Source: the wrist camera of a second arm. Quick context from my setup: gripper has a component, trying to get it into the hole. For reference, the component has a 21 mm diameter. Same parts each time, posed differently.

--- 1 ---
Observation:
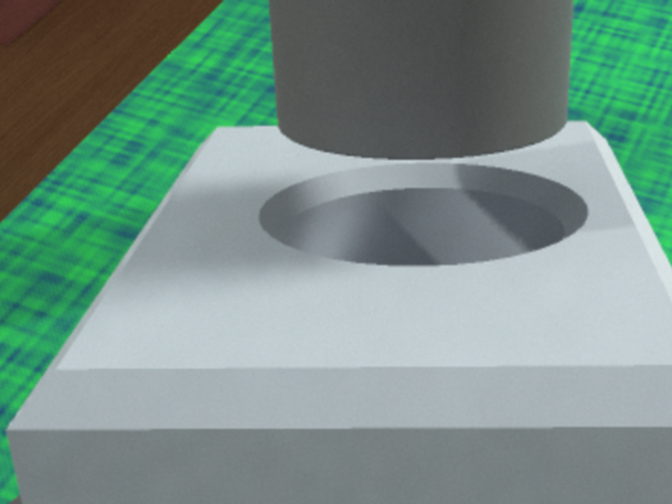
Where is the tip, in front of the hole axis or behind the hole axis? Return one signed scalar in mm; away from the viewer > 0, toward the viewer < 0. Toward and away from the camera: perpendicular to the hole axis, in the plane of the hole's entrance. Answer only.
0.0
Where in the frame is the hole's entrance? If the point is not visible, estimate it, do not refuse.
[422, 208]
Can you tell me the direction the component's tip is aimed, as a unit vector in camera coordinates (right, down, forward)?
[0.02, 0.87, 0.50]

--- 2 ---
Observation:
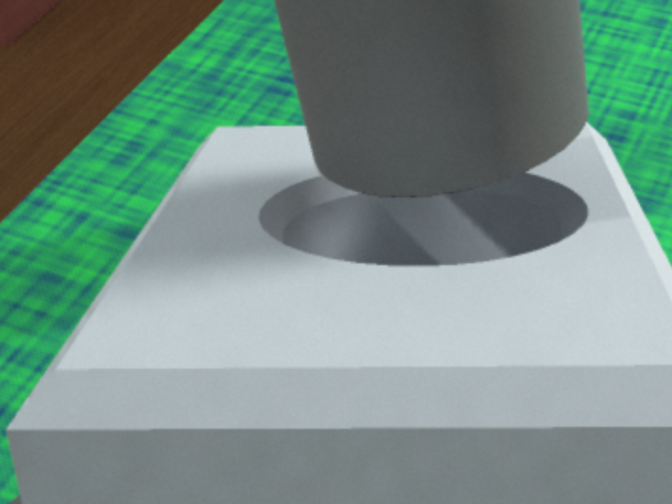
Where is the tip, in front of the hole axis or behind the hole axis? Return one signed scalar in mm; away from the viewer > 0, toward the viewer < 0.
3.1
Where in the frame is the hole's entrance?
[422, 208]
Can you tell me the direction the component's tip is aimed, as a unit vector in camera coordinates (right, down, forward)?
[0.19, 0.76, 0.62]

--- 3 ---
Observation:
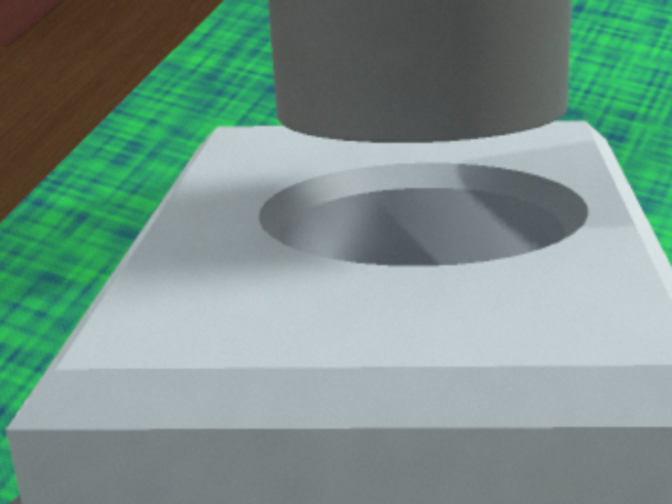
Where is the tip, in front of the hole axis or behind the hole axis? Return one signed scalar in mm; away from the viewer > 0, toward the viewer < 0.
0.0
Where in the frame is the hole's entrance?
[422, 208]
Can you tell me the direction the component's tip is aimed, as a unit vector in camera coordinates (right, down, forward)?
[0.04, 0.89, 0.46]

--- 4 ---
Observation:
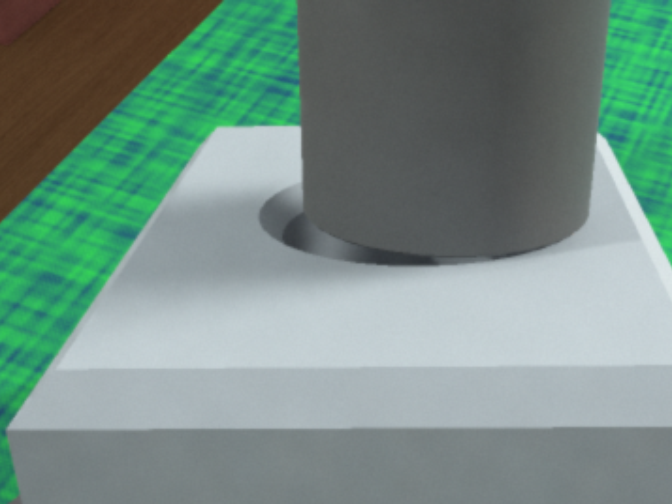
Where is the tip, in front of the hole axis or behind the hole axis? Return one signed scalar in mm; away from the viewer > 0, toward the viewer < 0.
-2.1
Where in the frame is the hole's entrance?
[422, 208]
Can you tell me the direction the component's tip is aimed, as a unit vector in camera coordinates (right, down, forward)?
[-0.01, 0.86, 0.51]

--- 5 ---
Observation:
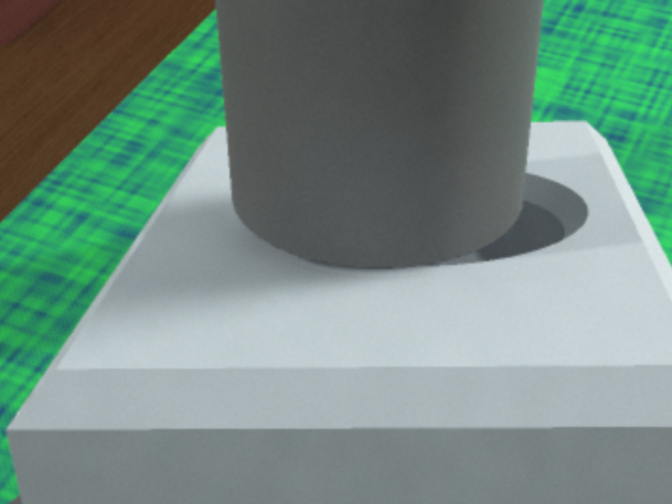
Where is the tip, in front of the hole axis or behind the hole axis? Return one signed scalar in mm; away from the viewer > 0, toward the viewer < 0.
-3.1
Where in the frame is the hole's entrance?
[422, 208]
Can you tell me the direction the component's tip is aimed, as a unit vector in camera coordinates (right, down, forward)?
[-0.02, 0.76, 0.65]
